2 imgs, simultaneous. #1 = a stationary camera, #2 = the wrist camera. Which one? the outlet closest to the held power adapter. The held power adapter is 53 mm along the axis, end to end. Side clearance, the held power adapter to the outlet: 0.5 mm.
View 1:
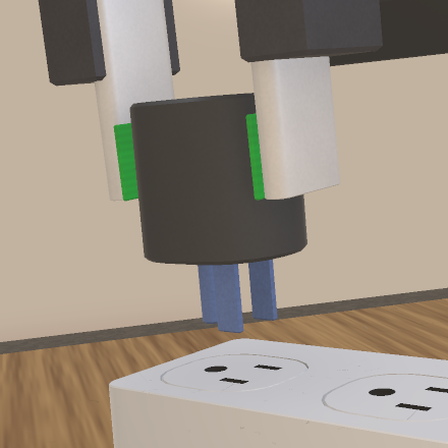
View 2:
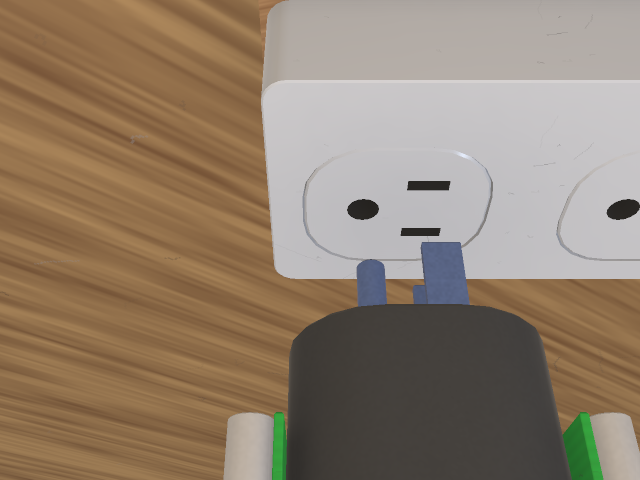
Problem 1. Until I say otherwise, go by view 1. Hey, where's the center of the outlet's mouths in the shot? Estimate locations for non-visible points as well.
[234, 371]

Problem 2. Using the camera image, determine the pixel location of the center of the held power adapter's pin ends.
[231, 323]

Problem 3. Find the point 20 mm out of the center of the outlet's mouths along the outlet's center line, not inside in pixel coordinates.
[228, 289]

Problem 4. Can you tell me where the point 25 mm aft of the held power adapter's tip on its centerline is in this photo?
[222, 218]

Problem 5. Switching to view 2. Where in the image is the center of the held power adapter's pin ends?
[405, 265]

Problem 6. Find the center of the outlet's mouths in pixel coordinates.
[395, 209]

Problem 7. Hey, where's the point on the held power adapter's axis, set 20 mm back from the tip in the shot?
[414, 372]

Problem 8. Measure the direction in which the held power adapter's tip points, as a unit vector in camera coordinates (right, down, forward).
[0.00, -0.80, 0.60]

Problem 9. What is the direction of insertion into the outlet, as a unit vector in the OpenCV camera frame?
[0.00, -0.78, 0.62]

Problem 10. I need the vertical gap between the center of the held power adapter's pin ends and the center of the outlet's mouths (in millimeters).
12

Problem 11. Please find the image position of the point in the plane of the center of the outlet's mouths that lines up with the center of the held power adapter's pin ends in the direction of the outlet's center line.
[400, 212]

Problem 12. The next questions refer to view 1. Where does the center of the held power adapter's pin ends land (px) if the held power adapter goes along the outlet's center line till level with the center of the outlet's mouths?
[235, 372]

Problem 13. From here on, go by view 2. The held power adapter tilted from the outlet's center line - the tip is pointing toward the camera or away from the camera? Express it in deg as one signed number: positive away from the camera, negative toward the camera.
-1

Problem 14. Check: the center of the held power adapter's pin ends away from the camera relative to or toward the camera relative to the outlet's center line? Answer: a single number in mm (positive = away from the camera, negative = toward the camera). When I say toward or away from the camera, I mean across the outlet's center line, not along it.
+1

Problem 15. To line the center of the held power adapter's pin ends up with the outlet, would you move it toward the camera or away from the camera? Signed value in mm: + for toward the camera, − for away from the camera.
+1
